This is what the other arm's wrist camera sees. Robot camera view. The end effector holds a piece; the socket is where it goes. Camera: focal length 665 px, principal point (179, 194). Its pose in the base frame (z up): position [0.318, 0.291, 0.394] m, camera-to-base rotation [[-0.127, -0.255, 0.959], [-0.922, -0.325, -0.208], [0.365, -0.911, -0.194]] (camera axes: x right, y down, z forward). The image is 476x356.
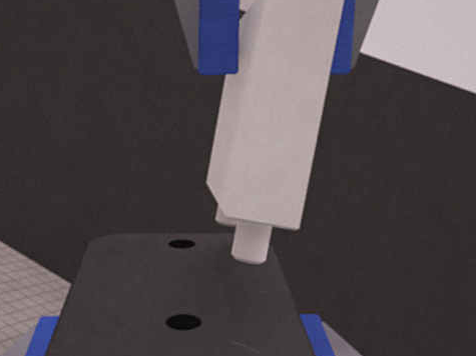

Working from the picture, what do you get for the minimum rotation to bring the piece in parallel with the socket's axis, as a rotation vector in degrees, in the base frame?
[-11, -7, 3]

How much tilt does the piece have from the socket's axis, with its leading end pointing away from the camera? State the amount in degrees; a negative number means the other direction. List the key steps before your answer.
If it were straight, the piece would be seen about 70° from end-on
It's seen about 81° from end-on
Its rear end leans 81 - 70 = 11° away from the camera, so its leading end points toward the camera
So: -11

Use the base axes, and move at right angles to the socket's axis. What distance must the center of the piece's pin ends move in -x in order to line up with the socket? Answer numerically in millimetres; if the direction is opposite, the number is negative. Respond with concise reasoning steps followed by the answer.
Move right ≈ -11.0 mm, along [-0.17, -0.91, 0.37]
Move away from the camera ≈ -5.2 mm, along [0.98, -0.15, 0.08]
x: -11.0 × -0.17 + -5.2 × 0.98 = -3.2 mm
So: 3.2

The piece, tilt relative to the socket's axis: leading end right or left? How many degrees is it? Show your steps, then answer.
Leading end at (236, 239)
30 mm back along its center line: (263, 96)
If it were straight, that would be at (239, 95)
The difference has a component of 25.7 px right
At about 5.05 px/mm, that's 25.7 / 5.05 = 5.1 mm
Its rear end leans asin(5.1 / 30) = 10° that way, so its leading end points left
So: 10° left

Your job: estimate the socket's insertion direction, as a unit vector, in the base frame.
[0.02, -0.38, -0.93]

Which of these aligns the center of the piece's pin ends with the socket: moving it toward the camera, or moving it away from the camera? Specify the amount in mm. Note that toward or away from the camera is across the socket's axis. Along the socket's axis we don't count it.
5.2 mm toward

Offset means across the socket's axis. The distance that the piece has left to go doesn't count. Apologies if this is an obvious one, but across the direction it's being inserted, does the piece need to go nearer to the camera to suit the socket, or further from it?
nearer

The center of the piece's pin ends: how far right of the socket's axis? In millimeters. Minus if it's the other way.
11.0

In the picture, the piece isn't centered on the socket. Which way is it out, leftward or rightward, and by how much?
Rightward, 11.0 mm

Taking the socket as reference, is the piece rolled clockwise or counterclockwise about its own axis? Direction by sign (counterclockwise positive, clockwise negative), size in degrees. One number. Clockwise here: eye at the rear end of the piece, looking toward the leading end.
0

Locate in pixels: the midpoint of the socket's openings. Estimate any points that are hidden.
(182, 277)

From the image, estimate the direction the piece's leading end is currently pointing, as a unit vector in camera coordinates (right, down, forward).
[-0.17, 0.98, 0.11]

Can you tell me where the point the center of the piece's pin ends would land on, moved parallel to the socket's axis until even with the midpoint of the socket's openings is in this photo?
(235, 268)
